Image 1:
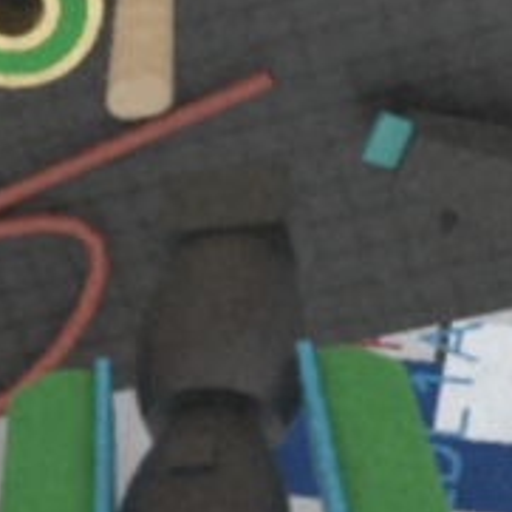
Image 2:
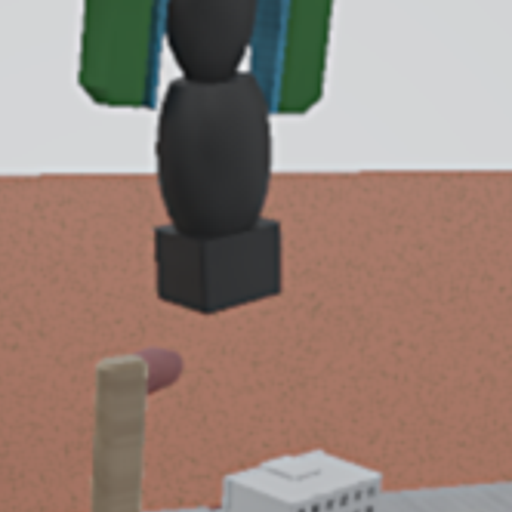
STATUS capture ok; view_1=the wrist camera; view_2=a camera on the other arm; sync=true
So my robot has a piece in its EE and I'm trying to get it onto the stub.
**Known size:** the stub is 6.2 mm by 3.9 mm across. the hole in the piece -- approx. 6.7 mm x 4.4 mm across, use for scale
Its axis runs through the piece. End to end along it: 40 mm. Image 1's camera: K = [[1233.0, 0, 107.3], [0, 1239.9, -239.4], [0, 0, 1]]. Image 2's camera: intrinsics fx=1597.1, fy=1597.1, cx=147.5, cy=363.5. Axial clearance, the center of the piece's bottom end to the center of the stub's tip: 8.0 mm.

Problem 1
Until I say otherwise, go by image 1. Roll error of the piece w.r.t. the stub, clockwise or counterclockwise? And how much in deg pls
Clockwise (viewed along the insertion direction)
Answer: counterclockwise, 2 deg
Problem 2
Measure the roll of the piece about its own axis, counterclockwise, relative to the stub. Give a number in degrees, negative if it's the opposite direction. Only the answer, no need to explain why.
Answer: 2
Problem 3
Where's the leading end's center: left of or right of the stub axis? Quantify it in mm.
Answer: right, 9 mm
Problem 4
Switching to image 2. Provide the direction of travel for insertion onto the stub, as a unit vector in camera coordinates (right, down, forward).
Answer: [-0.04, 0.96, 0.27]
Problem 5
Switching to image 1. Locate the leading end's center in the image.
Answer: (237, 208)
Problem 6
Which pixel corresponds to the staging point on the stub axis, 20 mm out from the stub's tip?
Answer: (130, 243)
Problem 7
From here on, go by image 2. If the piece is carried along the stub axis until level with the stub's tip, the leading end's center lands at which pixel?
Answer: (215, 367)
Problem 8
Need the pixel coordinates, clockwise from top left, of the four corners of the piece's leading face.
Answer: (154, 299), (233, 278), (285, 294), (205, 317)
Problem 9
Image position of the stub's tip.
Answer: (122, 359)
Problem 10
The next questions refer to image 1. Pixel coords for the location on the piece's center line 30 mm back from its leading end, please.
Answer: (205, 504)
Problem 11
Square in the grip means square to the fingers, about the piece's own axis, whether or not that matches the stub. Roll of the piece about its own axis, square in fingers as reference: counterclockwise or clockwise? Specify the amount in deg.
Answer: counterclockwise, 9 deg
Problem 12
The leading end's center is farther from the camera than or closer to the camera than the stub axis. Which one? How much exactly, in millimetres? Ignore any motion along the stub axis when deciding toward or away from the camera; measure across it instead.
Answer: farther, 6 mm
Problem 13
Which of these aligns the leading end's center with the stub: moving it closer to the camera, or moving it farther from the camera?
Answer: closer
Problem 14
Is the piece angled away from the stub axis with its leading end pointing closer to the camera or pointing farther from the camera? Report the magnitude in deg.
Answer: closer, 1 deg
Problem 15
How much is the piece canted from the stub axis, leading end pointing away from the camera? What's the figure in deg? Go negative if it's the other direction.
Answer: -1
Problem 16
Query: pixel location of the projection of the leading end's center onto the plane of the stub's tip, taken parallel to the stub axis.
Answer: (234, 154)
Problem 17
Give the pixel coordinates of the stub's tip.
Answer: (139, 102)
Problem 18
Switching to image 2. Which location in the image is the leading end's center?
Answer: (219, 297)
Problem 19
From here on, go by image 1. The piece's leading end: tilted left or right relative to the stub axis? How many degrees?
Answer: right, 7 deg
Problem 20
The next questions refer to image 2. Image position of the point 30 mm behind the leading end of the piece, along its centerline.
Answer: (209, 18)
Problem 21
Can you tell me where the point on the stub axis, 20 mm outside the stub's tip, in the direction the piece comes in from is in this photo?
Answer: (129, 181)
